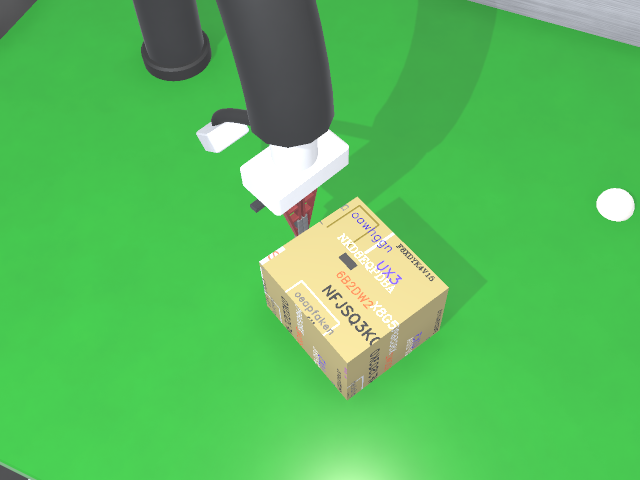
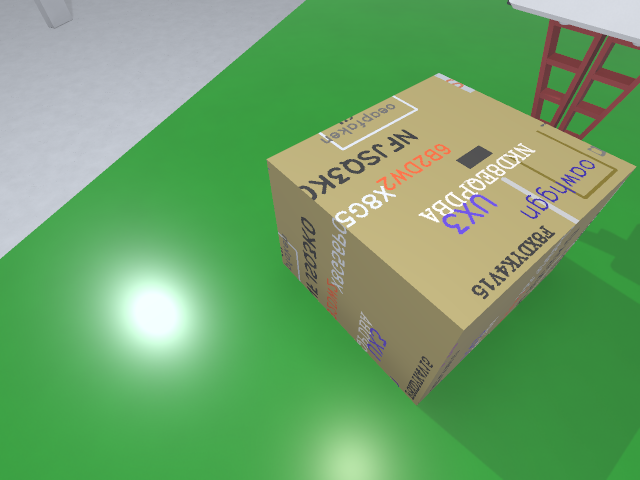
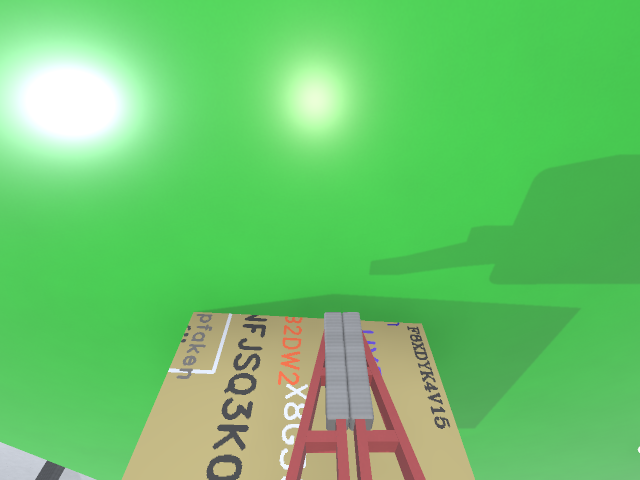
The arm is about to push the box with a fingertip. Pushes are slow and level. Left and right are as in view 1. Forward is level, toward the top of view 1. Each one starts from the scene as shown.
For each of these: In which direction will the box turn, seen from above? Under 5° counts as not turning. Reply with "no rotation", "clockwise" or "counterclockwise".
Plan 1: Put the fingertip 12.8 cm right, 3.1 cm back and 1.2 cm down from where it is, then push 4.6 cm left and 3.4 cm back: no rotation
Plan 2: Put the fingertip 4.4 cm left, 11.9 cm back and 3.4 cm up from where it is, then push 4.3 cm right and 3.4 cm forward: clockwise
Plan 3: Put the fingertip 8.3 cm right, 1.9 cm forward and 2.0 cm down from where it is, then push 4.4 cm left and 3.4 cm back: counterclockwise
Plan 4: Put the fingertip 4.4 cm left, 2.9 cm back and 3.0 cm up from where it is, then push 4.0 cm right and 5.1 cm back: counterclockwise
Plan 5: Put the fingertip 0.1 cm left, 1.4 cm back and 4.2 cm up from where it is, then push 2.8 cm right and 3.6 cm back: no rotation
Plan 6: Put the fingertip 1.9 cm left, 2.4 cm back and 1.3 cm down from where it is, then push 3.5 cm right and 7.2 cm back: counterclockwise
